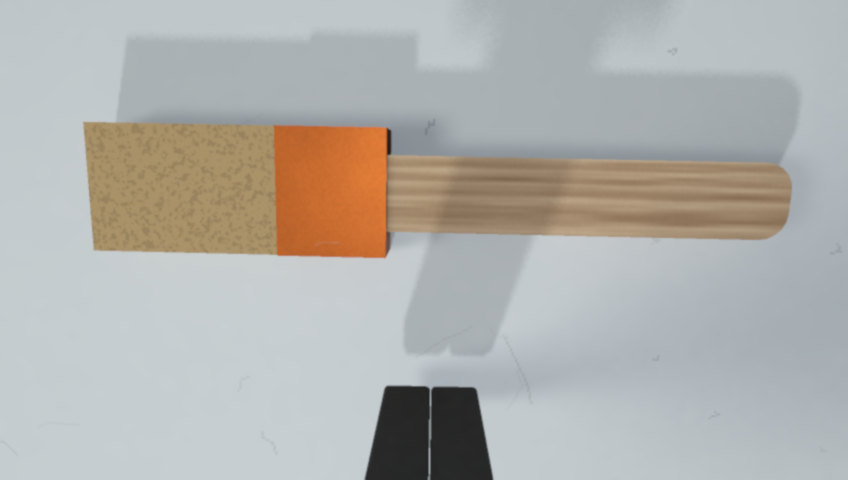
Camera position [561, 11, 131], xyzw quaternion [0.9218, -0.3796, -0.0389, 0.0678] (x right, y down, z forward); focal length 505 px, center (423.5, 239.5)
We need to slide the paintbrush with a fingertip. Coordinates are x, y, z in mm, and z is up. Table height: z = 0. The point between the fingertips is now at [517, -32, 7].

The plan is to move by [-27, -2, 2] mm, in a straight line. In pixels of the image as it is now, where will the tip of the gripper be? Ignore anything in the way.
[363, 473]

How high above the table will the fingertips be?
9 mm

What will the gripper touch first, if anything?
Nothing

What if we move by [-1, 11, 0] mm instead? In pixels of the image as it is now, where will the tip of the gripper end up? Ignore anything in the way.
[399, 373]
